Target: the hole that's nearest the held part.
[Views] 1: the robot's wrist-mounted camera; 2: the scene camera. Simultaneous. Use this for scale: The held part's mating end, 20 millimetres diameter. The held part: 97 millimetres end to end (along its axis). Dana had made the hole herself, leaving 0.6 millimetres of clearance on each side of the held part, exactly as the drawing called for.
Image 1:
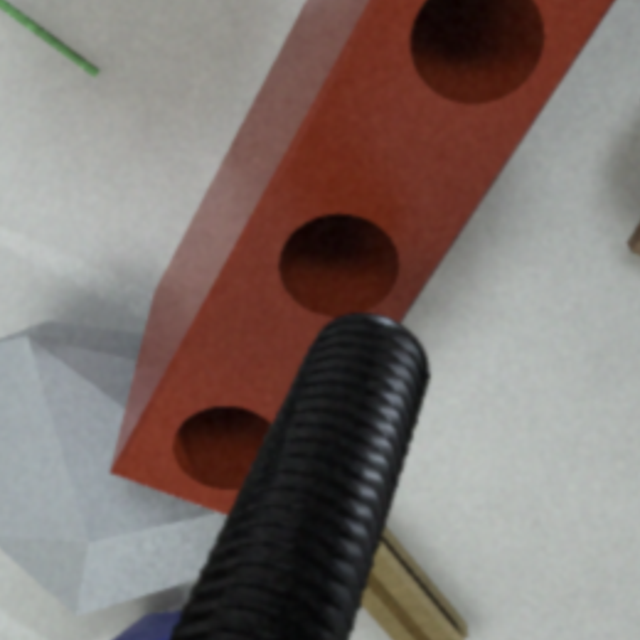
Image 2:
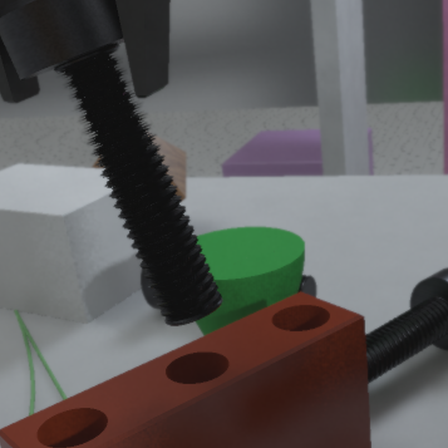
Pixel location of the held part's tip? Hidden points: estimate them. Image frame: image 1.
(370,361)
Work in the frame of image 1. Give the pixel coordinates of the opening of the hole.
(339,266)
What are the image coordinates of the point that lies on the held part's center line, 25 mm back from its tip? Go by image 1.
(330,464)
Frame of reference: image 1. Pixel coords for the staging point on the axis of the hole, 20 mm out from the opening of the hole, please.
(340,331)
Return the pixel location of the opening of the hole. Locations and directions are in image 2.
(197,367)
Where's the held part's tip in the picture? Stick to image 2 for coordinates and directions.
(194,312)
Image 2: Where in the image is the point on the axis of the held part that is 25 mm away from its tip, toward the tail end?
(163,238)
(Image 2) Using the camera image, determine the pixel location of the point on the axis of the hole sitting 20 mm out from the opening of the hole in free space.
(188,312)
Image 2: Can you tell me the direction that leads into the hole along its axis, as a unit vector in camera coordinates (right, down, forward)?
[0.10, 0.88, 0.46]
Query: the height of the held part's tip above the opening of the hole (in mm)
22.6
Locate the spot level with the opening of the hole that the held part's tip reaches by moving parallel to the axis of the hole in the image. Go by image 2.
(204,375)
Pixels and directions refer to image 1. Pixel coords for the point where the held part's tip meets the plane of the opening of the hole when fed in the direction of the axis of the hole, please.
(365,286)
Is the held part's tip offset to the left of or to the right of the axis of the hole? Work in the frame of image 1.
right
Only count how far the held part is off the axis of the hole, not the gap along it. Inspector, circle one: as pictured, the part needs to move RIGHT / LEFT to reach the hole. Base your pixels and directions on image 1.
Left
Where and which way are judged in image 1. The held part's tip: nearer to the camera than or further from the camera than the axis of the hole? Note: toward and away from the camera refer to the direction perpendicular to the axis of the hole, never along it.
further
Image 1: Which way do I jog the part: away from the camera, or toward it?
toward
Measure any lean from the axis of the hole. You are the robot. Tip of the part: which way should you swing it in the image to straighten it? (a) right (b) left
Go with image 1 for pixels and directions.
b
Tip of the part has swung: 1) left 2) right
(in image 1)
2
